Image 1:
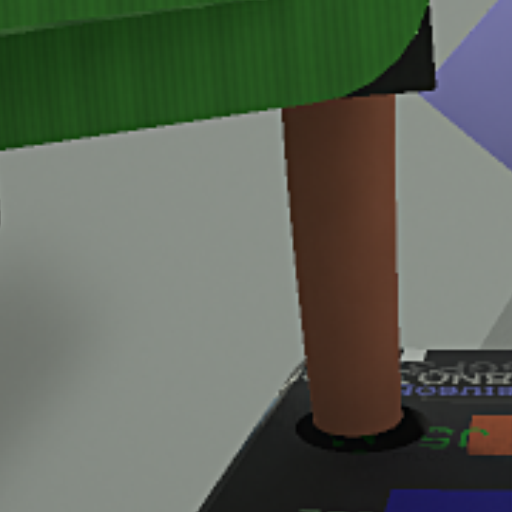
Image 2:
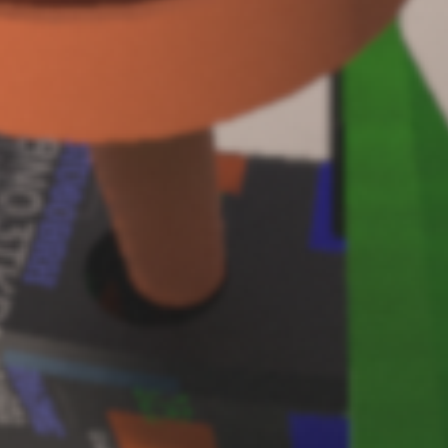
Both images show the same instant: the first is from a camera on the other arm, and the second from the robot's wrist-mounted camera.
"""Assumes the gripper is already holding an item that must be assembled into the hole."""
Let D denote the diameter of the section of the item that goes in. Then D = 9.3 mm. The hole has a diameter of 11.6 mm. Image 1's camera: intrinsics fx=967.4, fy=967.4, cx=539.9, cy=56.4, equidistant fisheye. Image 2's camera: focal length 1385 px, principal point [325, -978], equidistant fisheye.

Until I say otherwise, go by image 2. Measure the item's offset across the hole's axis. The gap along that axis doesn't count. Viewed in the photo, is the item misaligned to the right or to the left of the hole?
Right

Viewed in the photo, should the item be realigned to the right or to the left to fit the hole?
Left

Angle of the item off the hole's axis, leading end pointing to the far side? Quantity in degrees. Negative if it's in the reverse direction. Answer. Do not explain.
1

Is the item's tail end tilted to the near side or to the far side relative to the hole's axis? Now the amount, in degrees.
1° to the near side

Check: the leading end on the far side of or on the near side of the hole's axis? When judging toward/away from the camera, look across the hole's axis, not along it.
near side

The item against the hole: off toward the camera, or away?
toward the camera

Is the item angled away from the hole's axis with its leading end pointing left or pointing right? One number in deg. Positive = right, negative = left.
0
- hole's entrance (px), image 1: [362, 425]
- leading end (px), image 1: [357, 418]
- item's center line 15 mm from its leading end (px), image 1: [344, 244]
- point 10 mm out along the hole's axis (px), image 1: [357, 315]
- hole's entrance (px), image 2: [155, 271]
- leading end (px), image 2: [177, 267]
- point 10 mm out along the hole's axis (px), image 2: [143, 217]
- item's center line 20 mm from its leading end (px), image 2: [154, 153]
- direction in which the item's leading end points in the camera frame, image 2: [0.01, 0.98, 0.22]
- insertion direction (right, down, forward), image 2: [0.01, 0.98, 0.20]
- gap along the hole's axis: 1.5 mm
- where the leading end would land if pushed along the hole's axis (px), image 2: [179, 274]
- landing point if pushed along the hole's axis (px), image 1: [358, 434]

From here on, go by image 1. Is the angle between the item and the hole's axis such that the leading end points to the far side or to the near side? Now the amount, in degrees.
0°

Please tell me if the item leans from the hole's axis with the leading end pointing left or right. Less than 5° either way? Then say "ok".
ok
